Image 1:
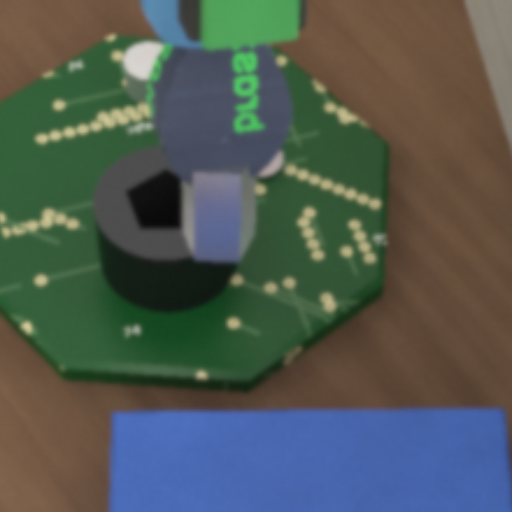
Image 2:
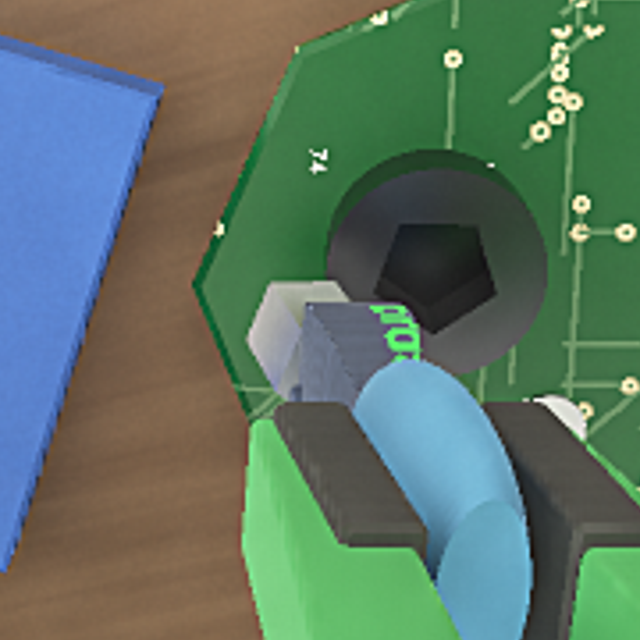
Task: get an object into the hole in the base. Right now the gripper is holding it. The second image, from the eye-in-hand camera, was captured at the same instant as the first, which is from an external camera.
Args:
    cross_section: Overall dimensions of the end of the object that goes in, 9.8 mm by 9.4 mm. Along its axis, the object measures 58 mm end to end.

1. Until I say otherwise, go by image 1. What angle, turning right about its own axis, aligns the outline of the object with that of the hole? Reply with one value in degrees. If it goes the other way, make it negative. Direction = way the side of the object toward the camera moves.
2
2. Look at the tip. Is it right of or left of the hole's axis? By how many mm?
7.0 mm right
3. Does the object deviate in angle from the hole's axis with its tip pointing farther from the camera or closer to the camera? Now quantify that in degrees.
14 degrees closer
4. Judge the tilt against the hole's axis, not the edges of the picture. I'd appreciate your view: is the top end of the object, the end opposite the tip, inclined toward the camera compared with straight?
No
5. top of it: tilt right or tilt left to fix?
left
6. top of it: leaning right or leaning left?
right
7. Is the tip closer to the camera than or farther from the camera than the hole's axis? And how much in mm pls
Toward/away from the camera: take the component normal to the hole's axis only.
11.1 mm closer
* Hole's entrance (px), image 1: (165, 201)
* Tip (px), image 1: (218, 242)
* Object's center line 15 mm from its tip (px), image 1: (219, 150)
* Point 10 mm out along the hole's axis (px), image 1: (162, 154)
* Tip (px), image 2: (298, 322)
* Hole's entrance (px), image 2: (435, 274)
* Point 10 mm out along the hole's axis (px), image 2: (441, 298)
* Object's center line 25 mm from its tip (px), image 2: (362, 419)
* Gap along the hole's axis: 4.7 mm
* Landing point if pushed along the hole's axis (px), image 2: (298, 310)
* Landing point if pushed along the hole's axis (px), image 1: (218, 264)
